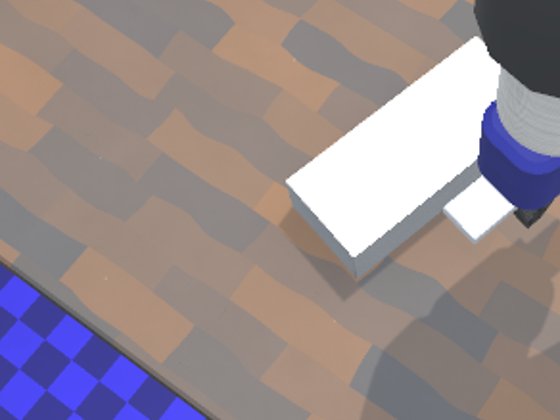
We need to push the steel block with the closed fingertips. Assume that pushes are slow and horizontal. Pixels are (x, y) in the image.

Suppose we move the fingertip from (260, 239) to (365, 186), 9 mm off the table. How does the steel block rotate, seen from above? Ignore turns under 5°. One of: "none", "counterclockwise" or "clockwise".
none
